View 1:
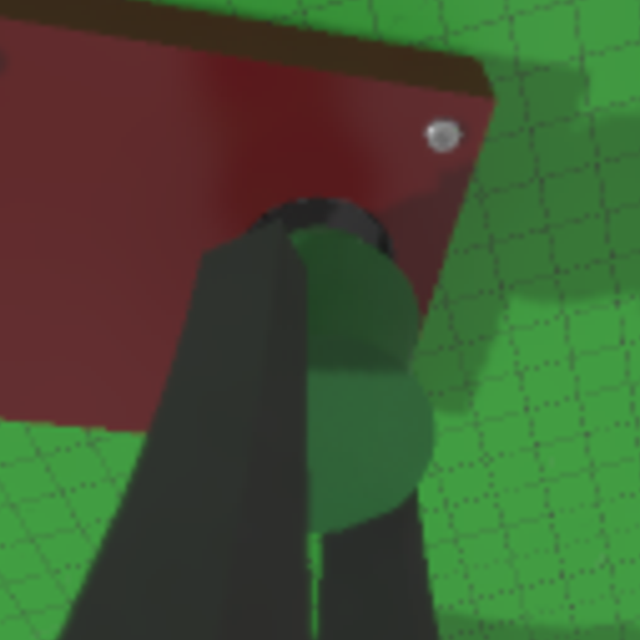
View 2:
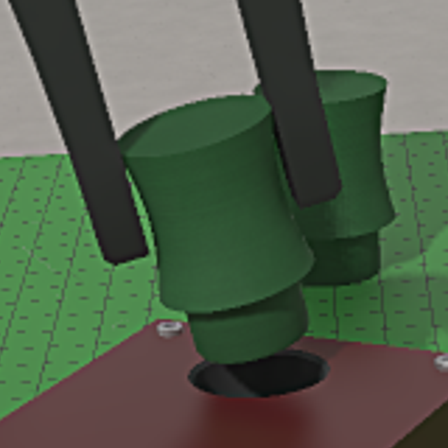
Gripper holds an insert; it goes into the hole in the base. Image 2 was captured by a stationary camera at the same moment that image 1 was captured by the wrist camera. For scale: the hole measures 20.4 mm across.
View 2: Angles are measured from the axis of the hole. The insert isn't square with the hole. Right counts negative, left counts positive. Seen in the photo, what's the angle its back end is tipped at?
11°
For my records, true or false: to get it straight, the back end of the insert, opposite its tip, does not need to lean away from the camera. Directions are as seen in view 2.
False
